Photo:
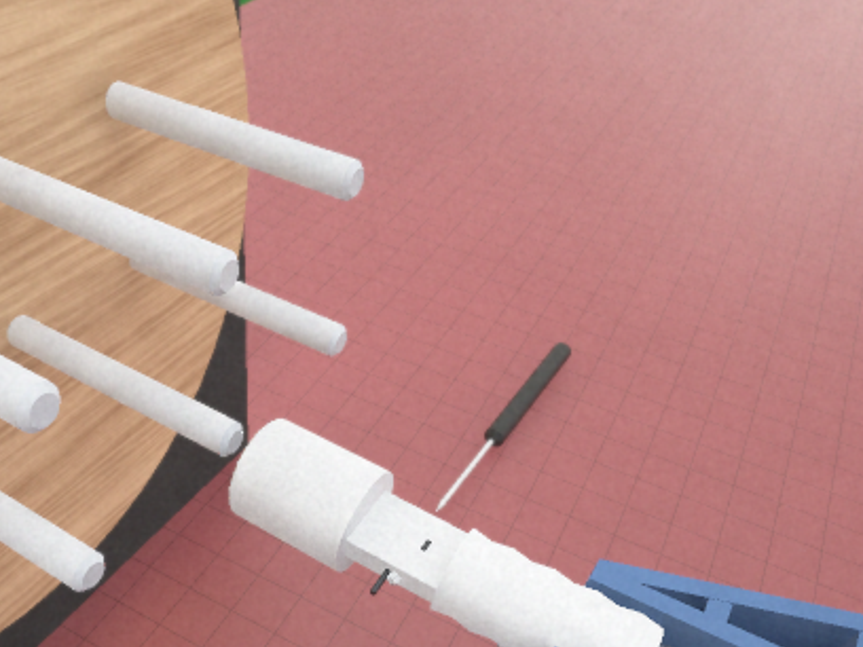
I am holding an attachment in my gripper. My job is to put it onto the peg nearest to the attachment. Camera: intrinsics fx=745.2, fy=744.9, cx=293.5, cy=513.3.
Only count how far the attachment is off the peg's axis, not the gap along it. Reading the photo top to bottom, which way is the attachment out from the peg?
Toward the bottom

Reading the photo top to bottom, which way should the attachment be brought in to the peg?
Toward the top
